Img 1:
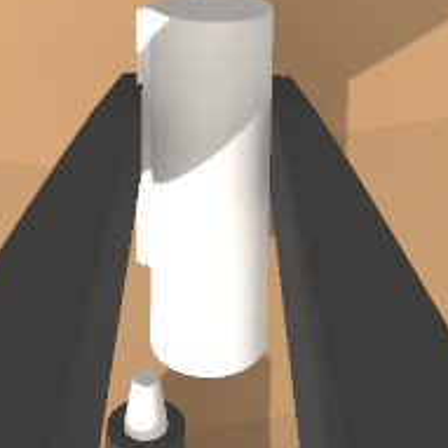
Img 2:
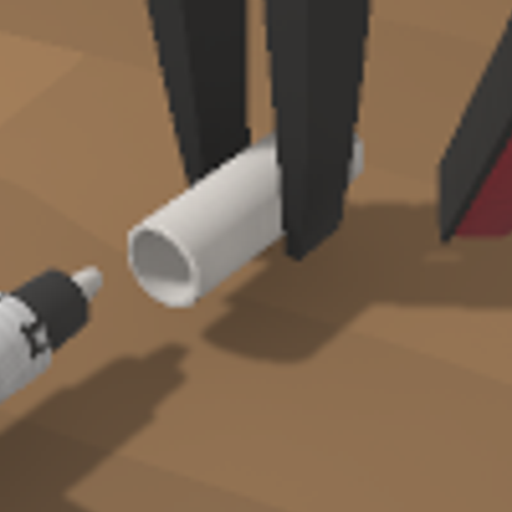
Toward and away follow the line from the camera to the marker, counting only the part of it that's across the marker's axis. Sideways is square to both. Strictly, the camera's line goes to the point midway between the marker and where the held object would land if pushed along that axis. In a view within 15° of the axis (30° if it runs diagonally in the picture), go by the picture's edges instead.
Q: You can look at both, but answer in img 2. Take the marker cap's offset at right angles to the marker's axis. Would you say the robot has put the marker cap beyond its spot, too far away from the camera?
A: No

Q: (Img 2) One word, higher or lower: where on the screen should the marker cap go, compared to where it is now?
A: higher

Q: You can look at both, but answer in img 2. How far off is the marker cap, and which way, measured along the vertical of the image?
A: 5 mm toward the bottom
